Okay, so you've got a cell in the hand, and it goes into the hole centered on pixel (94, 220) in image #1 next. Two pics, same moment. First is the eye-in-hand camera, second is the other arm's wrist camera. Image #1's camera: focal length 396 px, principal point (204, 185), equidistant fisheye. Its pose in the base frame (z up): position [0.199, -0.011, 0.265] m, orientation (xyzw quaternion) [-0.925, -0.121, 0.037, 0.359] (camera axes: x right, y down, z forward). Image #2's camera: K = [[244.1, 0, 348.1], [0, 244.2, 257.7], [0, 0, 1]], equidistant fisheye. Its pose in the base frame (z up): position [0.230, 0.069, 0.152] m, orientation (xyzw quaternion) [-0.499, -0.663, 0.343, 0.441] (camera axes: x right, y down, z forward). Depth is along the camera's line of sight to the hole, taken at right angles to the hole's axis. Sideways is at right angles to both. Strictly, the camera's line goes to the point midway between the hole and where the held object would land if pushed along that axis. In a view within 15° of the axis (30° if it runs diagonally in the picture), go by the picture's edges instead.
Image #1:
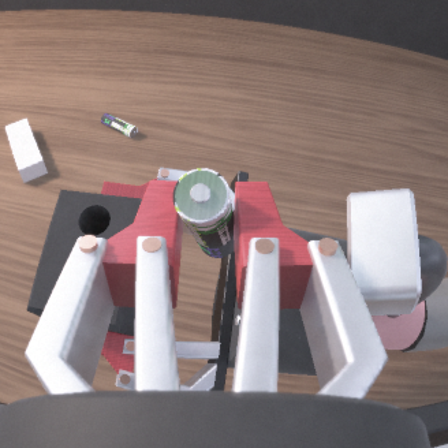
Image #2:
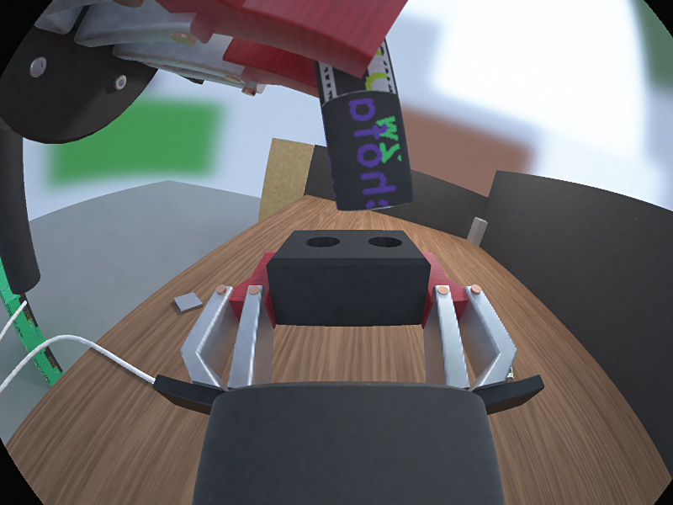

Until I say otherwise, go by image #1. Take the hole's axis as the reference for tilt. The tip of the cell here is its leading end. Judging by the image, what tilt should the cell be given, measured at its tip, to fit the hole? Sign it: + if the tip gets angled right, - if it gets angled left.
-7.6°
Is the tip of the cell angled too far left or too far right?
Too far right
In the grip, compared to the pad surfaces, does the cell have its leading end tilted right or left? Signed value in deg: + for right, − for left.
+6.6
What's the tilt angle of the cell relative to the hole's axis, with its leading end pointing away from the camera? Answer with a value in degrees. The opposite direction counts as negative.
+5.4
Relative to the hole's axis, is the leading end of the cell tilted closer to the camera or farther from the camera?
Farther
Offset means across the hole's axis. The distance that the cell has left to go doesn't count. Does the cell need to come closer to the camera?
No.
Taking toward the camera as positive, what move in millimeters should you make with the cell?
-42 mm
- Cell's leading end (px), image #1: (218, 239)
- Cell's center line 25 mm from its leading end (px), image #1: (211, 221)
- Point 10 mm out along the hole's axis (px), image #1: (87, 211)
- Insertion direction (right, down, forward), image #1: [0.04, 0.48, 0.88]
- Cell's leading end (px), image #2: (375, 205)
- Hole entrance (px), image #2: (385, 241)
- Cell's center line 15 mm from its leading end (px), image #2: (363, 124)
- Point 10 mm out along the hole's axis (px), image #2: (386, 219)
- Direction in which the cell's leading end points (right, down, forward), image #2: [0.15, 0.94, 0.30]
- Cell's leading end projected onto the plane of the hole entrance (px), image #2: (370, 321)
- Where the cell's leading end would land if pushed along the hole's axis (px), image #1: (219, 260)
